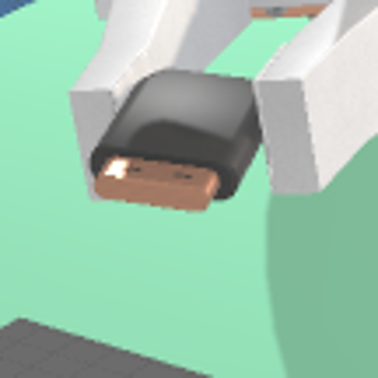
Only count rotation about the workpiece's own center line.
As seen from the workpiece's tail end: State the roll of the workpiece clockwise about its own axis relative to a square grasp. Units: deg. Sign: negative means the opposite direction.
-13

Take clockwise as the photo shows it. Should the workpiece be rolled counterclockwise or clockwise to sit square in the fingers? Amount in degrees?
Counterclockwise, 13°

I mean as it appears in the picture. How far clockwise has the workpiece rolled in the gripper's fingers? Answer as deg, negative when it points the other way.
13

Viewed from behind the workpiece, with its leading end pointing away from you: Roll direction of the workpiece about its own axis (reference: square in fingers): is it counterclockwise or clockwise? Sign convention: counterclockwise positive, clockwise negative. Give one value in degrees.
13
